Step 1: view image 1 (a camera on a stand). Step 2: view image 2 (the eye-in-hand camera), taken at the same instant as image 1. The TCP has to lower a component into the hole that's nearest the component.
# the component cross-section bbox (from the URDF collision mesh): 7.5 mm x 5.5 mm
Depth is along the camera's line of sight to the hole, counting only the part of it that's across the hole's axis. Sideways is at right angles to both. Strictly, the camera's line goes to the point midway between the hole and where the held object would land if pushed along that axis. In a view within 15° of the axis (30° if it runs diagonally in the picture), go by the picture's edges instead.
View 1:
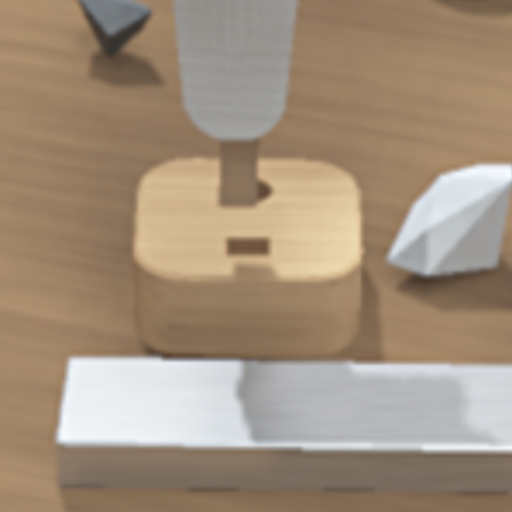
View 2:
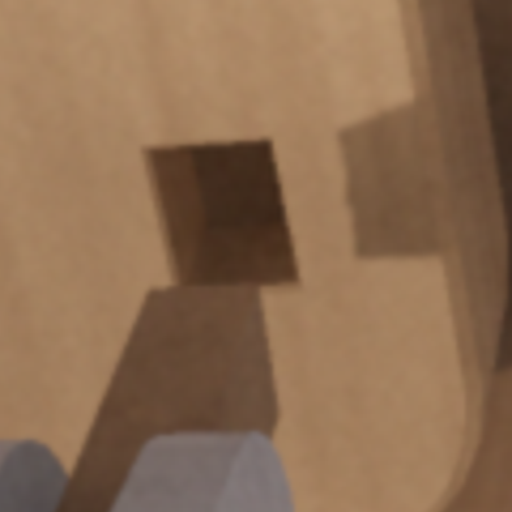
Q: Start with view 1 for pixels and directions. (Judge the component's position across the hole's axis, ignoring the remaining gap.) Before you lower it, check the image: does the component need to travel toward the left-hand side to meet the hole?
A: No
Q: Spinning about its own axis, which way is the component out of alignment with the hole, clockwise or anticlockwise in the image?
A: It's out clockwise.
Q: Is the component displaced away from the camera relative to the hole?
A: No
